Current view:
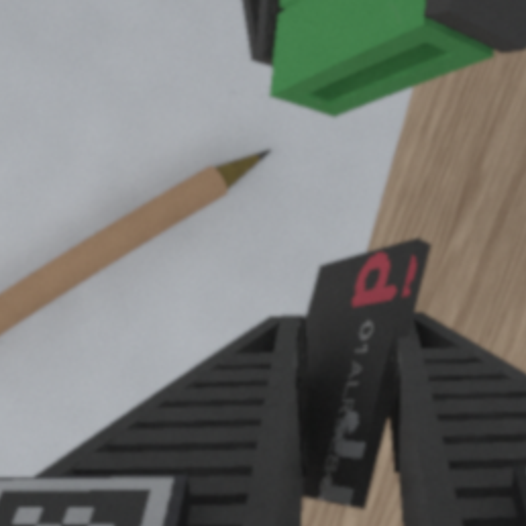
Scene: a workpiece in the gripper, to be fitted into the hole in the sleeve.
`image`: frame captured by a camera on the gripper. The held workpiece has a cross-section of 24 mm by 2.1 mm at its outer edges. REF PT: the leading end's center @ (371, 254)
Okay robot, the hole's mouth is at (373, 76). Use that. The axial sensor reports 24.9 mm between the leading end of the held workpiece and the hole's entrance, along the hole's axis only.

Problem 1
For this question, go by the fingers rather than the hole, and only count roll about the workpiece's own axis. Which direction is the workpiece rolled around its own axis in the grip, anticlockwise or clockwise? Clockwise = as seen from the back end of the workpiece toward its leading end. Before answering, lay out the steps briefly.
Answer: Across its leading end, its midline runs from (364, 251) to (377, 257)
Square in the fingers, that would run from (363, 252) to (379, 256)
So it's rolled about 31° clockwise
Answer: clockwise
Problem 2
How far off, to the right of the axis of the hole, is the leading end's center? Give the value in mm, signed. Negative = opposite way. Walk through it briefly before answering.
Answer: Leading end at (371, 254), hole at (373, 76)
Gap along the axis ≈ 24.9 mm
Pushed straight in, it lands at (384, 76)
Its miss has a component of 11.1 px to the right
Scale that way ≈ 7.44 px/mm
Offset = 11.1 / 7.44 = 1.5 mm
Answer: +1.5
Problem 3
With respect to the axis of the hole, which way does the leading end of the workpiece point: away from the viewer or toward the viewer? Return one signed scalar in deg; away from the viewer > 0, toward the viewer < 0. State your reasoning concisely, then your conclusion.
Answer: If it were straight, the workpiece would be seen about 78° from end-on
It's seen about 72° from end-on
Its back end leans 78 - 72 = 6° toward the viewer, so its leading end points away from the viewer
Answer: +6
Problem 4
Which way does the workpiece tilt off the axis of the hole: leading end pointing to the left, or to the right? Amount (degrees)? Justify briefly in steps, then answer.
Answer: Leading end at (371, 254)
30 mm back along its center line: (311, 482)
If it were straight, that would be at (353, 489)
The difference has a component of 41.7 px to the left
At about 8.04 px/mm, that's 41.7 / 8.04 = 5.2 mm
Its back end leans asin(5.2 / 30) = 10° that way, so its leading end points to the right
Answer: 10° right
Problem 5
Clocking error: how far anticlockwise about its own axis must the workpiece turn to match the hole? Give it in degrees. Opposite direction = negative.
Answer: -7
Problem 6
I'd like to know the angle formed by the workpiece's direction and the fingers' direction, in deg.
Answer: 51
